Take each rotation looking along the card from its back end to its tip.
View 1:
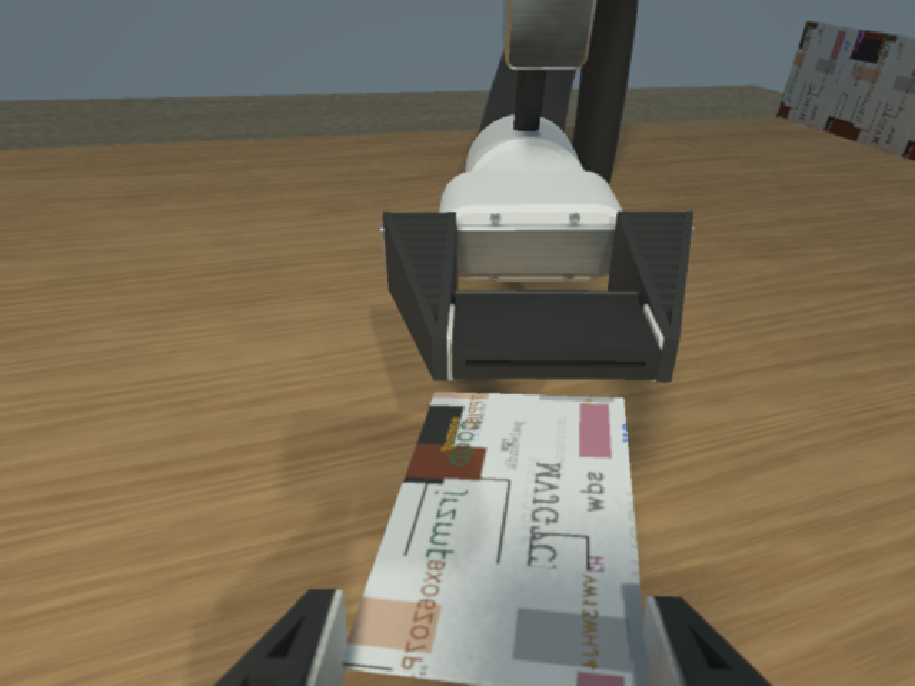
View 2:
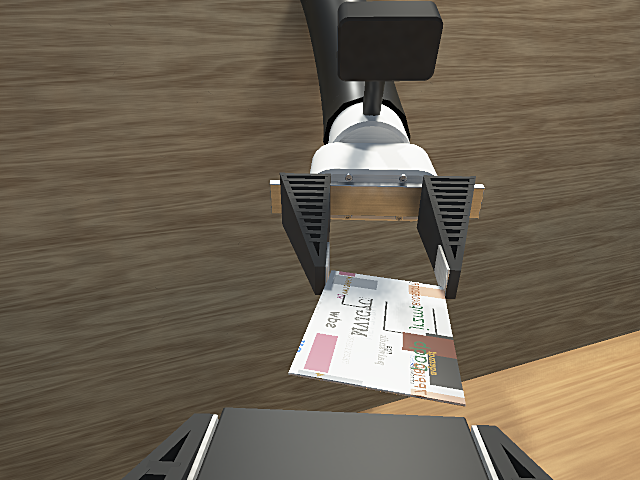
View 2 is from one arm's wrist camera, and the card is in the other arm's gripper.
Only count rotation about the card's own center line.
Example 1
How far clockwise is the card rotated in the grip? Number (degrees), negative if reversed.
-3.9
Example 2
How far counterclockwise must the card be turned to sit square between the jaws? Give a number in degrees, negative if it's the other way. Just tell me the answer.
-3.9
